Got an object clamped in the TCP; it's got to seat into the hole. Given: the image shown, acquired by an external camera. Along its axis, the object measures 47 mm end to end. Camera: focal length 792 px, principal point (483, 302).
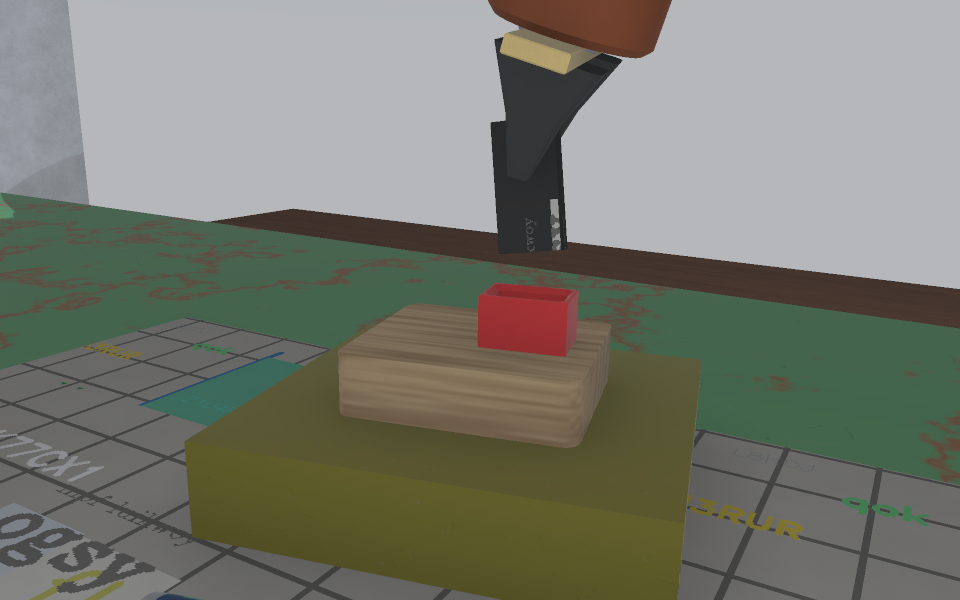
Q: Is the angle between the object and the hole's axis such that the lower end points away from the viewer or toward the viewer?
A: toward
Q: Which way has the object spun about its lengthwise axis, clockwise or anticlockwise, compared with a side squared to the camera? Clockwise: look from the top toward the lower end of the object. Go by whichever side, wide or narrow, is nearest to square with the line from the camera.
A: clockwise
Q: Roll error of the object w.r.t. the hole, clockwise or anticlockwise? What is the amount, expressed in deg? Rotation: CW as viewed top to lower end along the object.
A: 1° anticlockwise
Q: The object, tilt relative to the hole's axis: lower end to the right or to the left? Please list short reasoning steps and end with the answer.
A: Lower end at (533, 251)
20 mm back along its center line: (529, 196)
If it were straight, that would be at (535, 196)
The difference has a component of 5.6 px to the left
At about 2.8 px/mm, that's 5.6 / 2.8 = 2.0 mm
Its top leans asin(2.0 / 20) = 6° that way, so its lower end points to the right
Final answer: right
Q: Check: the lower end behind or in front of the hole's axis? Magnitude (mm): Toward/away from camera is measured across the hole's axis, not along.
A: 3.0 mm behind
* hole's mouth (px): (529, 292)
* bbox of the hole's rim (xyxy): [489, 284, 568, 300]
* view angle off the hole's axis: 76°
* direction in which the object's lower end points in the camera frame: [0.07, 1.00, 0.06]
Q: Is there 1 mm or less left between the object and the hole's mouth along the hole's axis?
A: no
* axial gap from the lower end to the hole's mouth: 14.4 mm
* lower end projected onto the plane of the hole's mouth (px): (532, 290)
